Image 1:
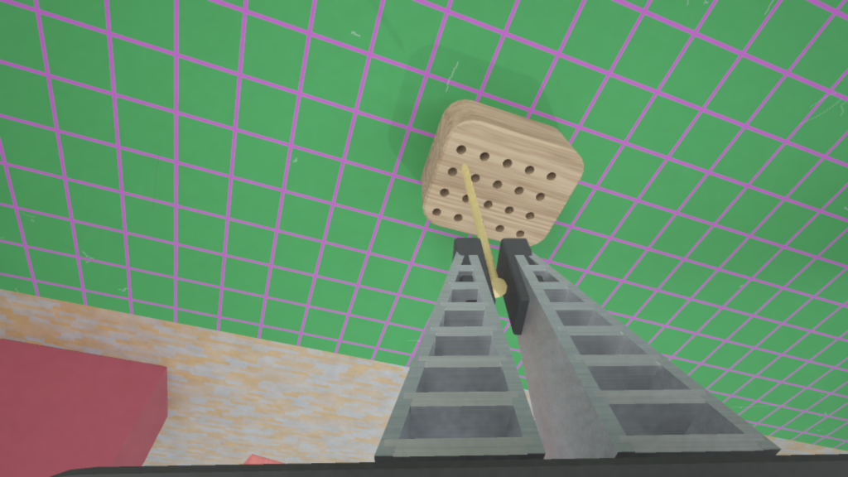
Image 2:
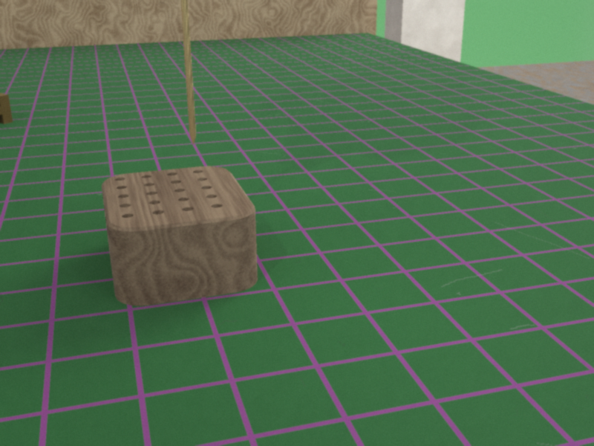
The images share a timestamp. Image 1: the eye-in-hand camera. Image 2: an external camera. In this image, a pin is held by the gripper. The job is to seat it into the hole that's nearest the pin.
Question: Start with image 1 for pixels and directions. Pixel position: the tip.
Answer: (463, 163)

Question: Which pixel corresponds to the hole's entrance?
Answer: (461, 150)

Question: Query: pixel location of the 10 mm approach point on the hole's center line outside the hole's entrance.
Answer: (463, 159)

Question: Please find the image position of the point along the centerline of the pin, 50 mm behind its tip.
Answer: (481, 234)

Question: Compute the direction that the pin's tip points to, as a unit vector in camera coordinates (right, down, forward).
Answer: [-0.03, -0.57, 0.82]

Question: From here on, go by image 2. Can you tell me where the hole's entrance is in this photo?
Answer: (197, 171)

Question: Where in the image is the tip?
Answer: (193, 144)

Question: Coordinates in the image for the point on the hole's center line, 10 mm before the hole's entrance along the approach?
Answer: (196, 148)

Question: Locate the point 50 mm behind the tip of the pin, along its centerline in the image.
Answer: (185, 18)

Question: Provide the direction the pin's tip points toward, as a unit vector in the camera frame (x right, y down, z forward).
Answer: [0.01, 0.93, 0.38]

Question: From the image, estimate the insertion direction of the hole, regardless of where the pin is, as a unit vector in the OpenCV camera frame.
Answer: [0.01, 0.93, 0.38]

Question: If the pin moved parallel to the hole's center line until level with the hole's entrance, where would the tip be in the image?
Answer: (195, 171)

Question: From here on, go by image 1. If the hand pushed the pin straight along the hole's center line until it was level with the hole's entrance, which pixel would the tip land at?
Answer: (460, 152)
